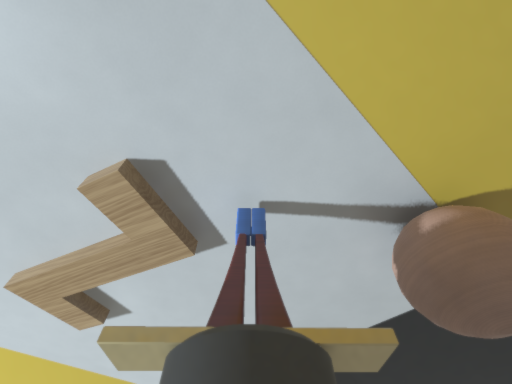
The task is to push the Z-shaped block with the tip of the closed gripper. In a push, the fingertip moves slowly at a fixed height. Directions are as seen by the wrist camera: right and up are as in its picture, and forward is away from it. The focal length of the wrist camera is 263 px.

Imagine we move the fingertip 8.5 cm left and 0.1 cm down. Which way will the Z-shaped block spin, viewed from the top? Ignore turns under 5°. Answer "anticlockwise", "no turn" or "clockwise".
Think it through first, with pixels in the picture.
The push goes from (251, 213) to (110, 215).
In the picture, it goes mostly left.
The center of mass is at (97, 265).
The push's line passes above the center of mass.
Pushing left, above the center of mass, turns it counterclockwise.
Answer: anticlockwise

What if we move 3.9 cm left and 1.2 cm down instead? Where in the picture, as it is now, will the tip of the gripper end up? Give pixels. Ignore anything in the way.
(186, 233)
